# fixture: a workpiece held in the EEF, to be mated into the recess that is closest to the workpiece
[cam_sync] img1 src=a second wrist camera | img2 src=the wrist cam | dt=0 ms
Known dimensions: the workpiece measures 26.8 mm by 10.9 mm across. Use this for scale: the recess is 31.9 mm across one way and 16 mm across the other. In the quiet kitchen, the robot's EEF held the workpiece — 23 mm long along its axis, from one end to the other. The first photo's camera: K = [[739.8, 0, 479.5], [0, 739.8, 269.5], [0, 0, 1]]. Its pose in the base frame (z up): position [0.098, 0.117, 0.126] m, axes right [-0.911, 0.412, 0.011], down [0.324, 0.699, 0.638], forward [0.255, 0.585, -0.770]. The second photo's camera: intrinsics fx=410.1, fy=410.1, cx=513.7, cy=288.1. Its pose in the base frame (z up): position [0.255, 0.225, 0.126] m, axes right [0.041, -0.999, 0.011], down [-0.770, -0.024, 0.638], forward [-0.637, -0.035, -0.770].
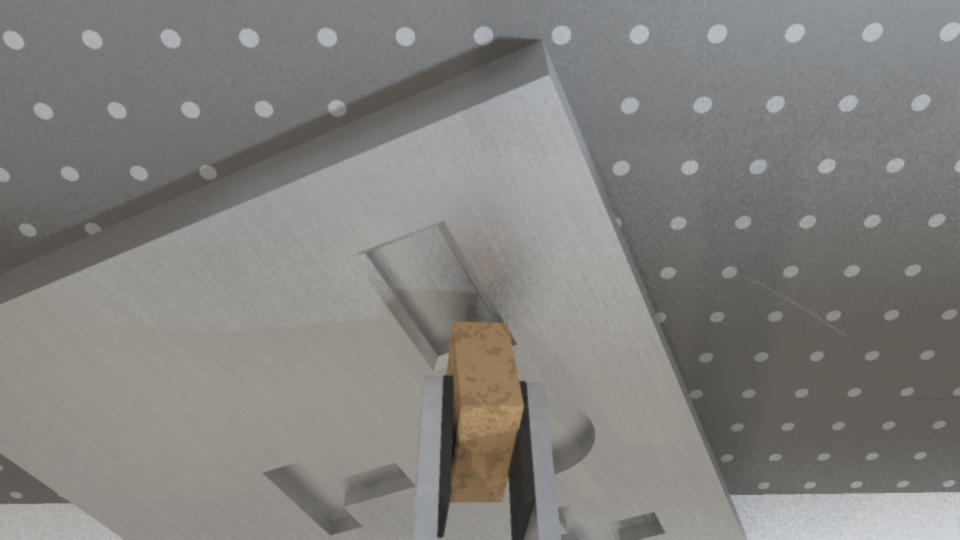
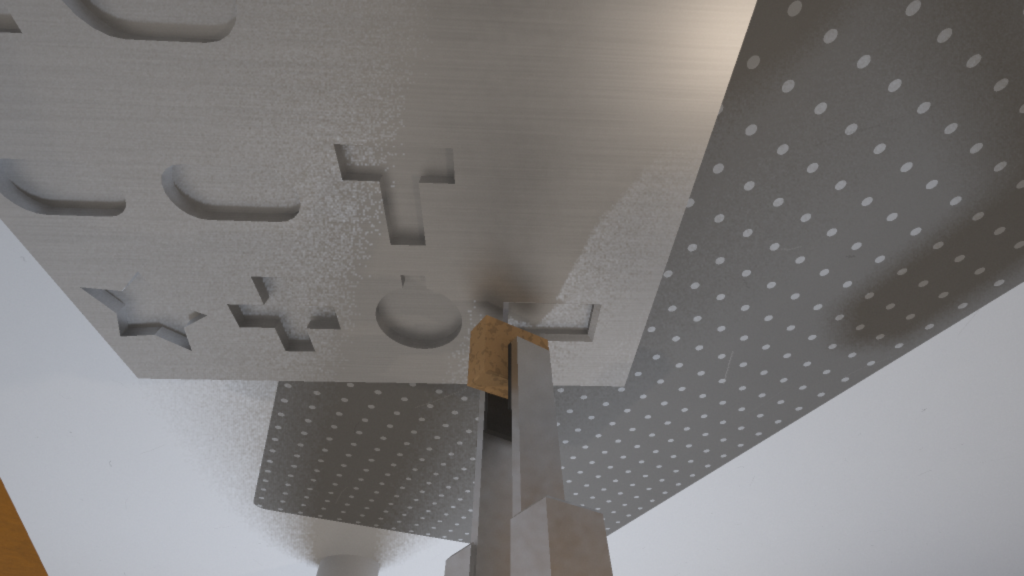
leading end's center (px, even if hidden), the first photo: (472, 370)
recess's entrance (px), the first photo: (438, 302)
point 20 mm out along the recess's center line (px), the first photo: (434, 376)
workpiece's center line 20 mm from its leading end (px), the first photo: (482, 445)
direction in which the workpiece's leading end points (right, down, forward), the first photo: [-0.10, -0.59, 0.80]
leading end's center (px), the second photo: (509, 334)
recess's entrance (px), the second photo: (550, 322)
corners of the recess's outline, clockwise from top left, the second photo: (508, 306), (595, 308), (588, 338), (507, 336)
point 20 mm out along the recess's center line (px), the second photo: (554, 363)
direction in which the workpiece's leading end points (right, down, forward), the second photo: [-0.02, -0.71, 0.70]
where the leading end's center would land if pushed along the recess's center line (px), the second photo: (509, 323)
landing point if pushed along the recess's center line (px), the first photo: (472, 349)
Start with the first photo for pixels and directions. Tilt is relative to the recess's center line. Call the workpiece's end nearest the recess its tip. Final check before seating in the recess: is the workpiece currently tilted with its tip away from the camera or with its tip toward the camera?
It is tilted with its tip 3° away from the camera.
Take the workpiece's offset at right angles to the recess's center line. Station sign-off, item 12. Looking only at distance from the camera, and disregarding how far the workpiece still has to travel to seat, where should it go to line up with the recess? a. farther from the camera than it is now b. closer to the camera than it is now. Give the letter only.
b
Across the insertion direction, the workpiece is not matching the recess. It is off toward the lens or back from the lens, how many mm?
Back from the lens, 13 mm.
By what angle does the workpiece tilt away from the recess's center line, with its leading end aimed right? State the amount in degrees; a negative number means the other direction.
-5
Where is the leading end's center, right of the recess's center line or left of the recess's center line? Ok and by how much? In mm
right, 7 mm
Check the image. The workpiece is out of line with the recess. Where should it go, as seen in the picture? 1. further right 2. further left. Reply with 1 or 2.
2
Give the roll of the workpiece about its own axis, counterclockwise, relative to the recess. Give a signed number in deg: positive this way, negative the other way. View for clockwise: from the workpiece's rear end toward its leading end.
-31
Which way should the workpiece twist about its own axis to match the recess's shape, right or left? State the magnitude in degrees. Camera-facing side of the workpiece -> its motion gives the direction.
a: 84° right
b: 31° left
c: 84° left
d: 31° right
b
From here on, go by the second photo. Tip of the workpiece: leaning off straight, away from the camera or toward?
Toward
